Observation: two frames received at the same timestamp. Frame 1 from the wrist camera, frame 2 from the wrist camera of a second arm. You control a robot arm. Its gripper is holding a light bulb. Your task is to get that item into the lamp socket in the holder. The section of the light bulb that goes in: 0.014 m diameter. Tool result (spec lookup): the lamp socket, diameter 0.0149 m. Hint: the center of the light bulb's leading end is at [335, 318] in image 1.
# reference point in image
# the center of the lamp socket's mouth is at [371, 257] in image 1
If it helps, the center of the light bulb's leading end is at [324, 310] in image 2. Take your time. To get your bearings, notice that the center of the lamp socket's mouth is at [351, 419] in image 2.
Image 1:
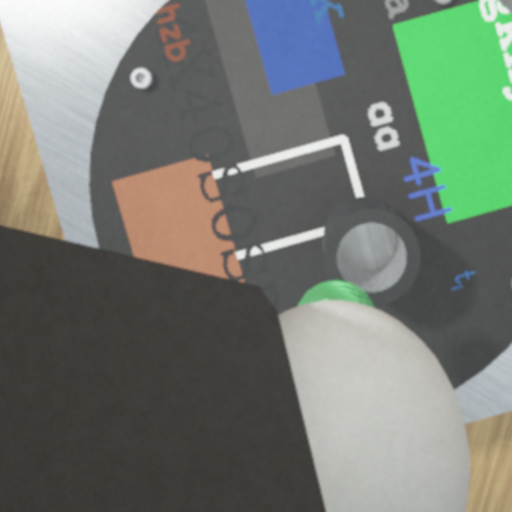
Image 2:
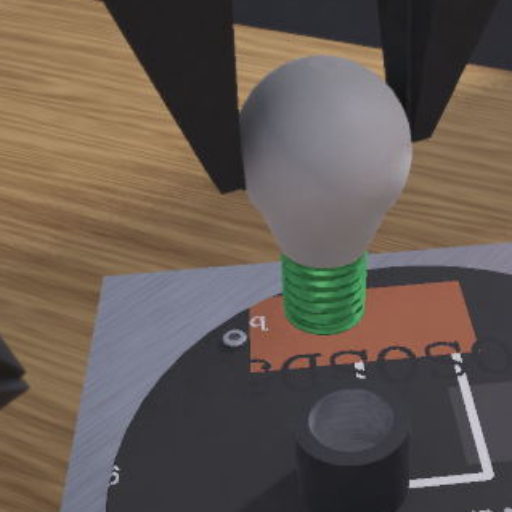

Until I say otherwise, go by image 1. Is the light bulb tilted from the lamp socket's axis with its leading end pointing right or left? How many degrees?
1° right
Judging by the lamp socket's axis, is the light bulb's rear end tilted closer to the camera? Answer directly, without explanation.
Yes
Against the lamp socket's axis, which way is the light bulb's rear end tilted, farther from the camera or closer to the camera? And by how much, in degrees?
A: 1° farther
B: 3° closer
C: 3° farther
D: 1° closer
B
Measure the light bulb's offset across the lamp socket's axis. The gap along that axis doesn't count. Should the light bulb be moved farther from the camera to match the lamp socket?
No
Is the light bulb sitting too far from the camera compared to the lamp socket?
Yes
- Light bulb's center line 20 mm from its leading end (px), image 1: [335, 383]
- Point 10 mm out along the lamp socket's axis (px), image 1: [377, 273]
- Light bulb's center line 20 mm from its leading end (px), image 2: [323, 208]
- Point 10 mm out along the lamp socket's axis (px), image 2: [349, 379]
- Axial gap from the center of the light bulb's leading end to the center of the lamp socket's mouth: 17.5 mm
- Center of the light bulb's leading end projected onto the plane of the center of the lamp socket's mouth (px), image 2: [329, 383]
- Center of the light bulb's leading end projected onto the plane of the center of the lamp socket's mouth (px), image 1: [333, 282]
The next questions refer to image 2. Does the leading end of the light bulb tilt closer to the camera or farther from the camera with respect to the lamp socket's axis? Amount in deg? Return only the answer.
1° closer
